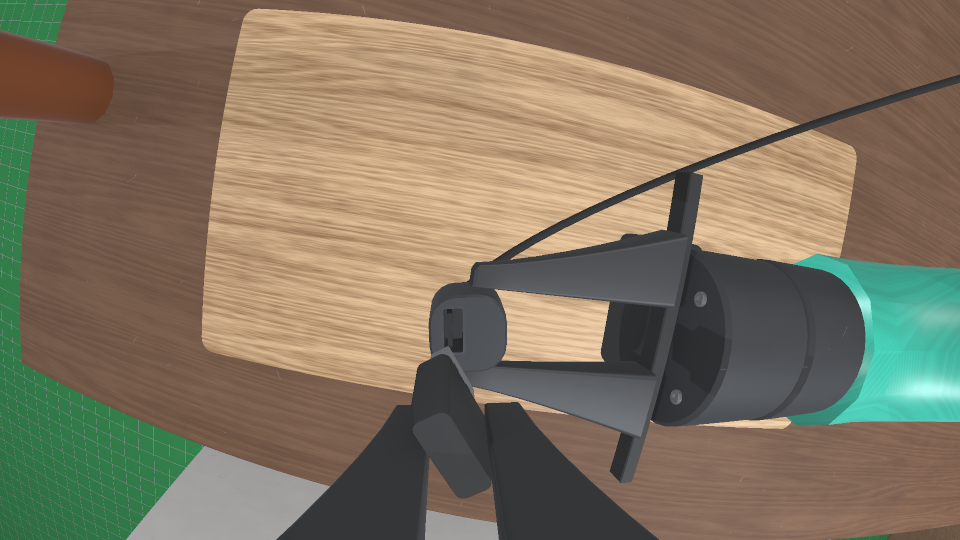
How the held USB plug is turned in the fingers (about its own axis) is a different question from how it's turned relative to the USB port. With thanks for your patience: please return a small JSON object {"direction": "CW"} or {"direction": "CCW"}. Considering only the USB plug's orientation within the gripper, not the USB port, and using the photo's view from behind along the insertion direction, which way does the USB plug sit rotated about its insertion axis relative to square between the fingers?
{"direction": "CCW"}
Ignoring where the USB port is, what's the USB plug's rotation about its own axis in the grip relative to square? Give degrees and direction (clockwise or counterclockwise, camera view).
27° counterclockwise
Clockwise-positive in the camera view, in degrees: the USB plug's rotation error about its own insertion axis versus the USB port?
-27°
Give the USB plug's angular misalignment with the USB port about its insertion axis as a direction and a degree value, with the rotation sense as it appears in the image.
anticlockwise 27 deg
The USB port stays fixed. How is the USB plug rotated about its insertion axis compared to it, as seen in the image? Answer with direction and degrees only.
counterclockwise 27 degrees
